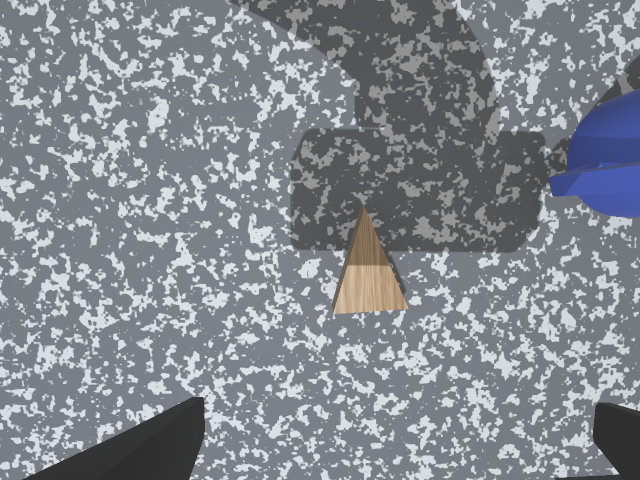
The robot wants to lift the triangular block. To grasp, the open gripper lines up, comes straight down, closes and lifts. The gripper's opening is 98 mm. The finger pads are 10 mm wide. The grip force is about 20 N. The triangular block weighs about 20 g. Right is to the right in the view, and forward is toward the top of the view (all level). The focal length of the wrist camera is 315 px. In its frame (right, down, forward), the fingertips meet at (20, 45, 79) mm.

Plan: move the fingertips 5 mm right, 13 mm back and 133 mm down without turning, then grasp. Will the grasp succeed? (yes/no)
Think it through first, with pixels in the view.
Open fingertips: (284, 304) and (428, 306)
Their height above the table: 5 mm
Way in: clear.
The fingers overlap it by 17 mm from their tips.
Width at the pads: 46 mm
Once gripped, the pads press on it head-on.
Weight: about 20 g
Center of mass: (366, 273), 21 mm horizontally from the middle of where it's gripped
The pads can hold that.
Answer: yes
